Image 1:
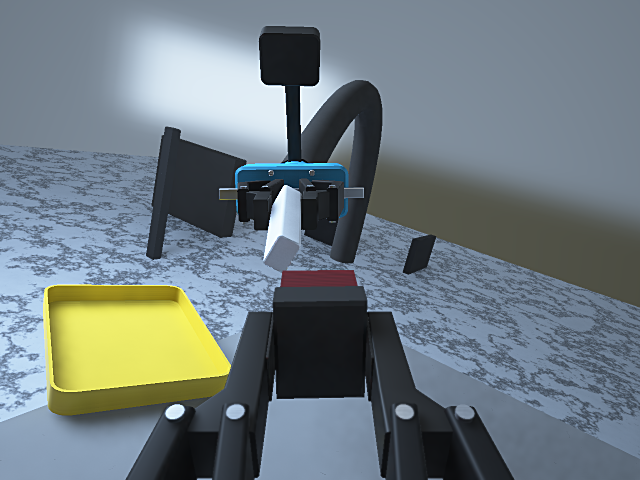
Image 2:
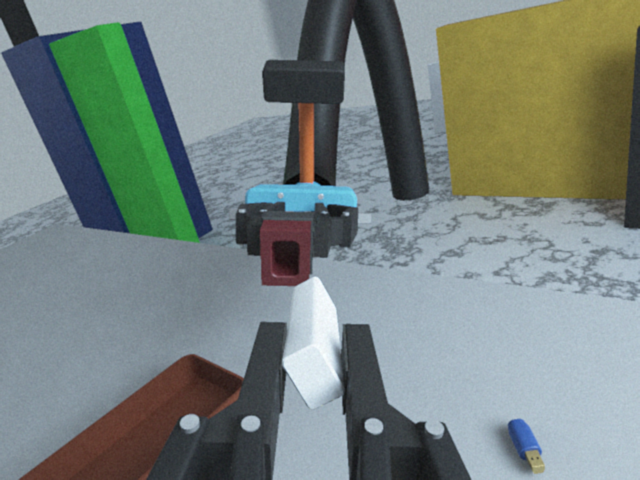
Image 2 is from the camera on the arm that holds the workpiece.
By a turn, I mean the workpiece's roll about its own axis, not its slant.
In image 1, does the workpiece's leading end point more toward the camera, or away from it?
Toward

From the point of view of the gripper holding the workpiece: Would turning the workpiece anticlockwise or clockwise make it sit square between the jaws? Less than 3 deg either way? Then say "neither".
Clockwise

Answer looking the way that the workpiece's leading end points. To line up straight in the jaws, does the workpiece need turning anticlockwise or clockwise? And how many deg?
30 deg clockwise
